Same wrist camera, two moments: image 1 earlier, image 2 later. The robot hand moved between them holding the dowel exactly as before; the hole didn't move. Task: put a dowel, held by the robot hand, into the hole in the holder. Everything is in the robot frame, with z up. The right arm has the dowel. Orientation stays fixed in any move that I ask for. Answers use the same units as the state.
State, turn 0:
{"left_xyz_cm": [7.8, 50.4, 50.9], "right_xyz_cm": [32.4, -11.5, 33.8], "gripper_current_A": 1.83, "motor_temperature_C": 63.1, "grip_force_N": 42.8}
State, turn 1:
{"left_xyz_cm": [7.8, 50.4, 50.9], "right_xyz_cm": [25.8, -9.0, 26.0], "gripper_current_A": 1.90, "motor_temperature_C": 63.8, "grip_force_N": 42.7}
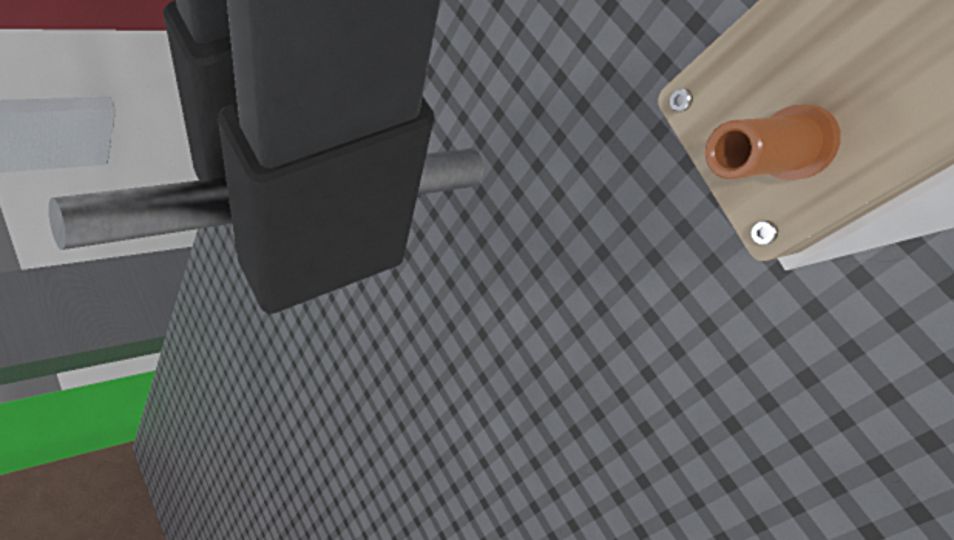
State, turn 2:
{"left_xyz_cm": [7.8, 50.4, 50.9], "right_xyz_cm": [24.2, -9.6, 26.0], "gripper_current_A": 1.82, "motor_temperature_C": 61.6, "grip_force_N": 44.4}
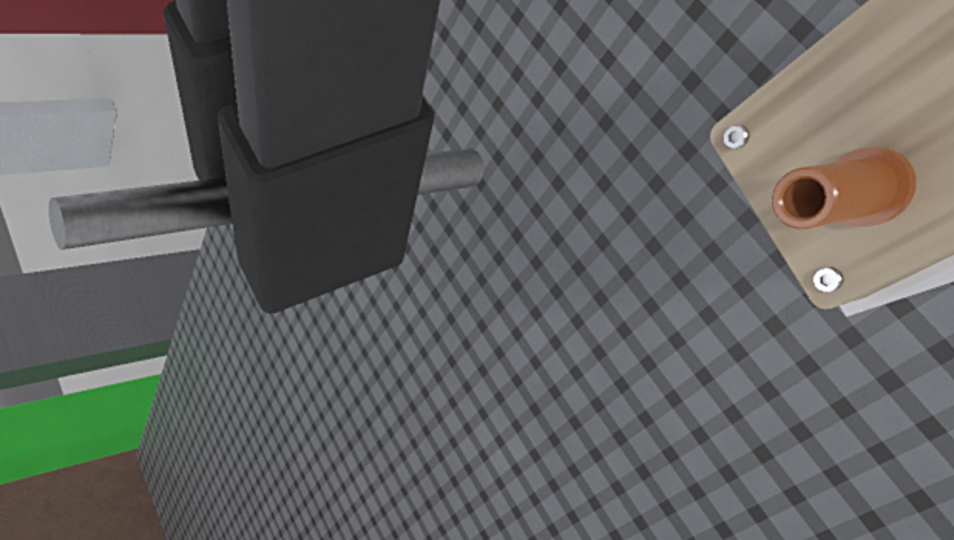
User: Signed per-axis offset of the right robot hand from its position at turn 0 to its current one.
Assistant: [-8.2, 1.9, -7.8]
